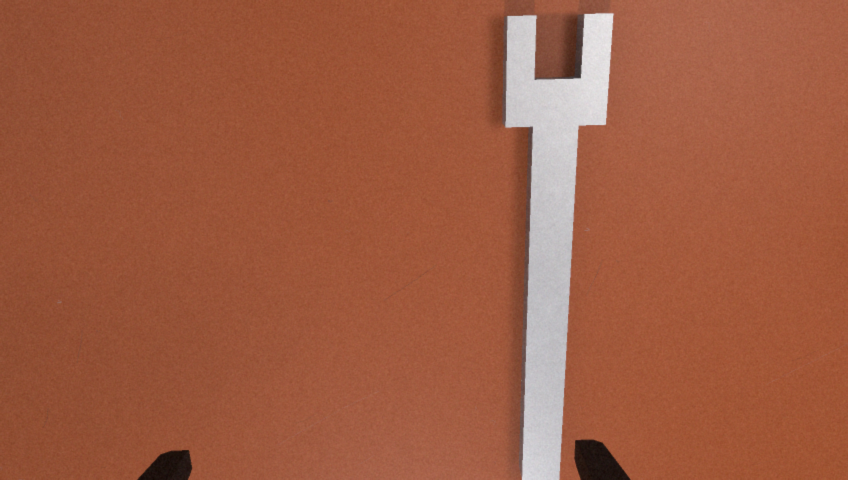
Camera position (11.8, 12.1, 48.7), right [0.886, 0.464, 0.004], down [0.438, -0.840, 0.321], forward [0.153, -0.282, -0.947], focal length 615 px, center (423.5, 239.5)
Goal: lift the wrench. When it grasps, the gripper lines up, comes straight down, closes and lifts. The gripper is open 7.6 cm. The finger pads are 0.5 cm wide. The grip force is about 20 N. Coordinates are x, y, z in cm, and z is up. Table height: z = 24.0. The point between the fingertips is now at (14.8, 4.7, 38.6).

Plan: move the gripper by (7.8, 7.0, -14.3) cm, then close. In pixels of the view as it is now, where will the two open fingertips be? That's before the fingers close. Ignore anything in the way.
(560, 173) and (747, 168)

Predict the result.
A finger hits the wrench on the way in.
